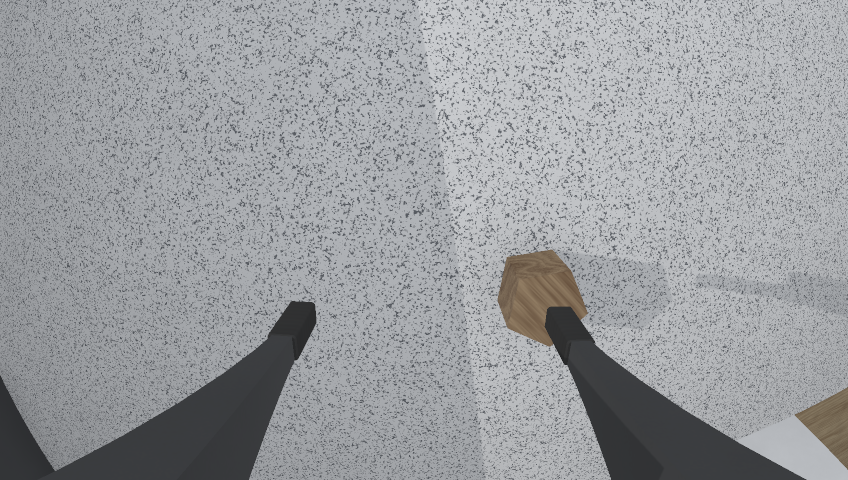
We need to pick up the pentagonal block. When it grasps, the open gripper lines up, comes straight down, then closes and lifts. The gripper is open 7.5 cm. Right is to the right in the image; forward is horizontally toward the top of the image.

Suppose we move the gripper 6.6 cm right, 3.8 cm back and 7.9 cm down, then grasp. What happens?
It's held firmly, and lifts cleanly.

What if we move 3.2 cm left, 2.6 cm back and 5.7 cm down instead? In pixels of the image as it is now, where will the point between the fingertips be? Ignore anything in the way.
(361, 311)

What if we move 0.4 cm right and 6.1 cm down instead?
(440, 258)

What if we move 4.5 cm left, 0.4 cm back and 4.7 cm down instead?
(325, 274)

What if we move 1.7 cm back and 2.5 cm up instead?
(431, 409)

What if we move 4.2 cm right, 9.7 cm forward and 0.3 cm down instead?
(571, 10)

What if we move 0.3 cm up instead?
(431, 321)

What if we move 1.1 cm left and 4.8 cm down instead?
(403, 266)

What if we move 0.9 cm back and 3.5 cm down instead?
(430, 299)
